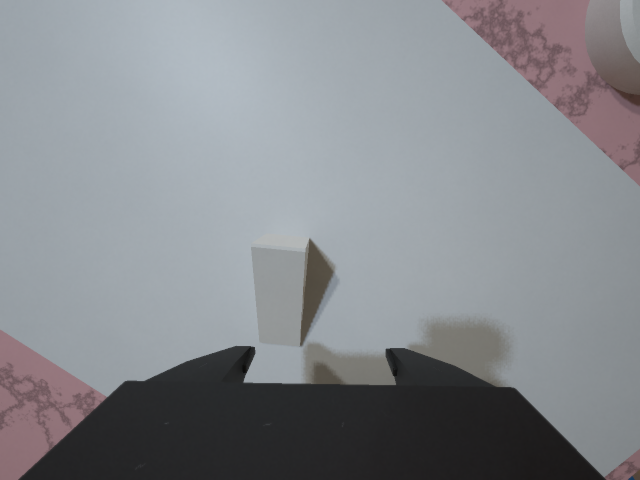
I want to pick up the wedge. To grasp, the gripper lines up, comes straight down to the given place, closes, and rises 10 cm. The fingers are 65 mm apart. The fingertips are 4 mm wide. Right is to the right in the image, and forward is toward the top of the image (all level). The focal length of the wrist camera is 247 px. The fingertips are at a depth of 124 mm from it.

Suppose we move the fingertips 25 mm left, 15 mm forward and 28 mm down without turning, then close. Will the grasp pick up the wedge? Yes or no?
No
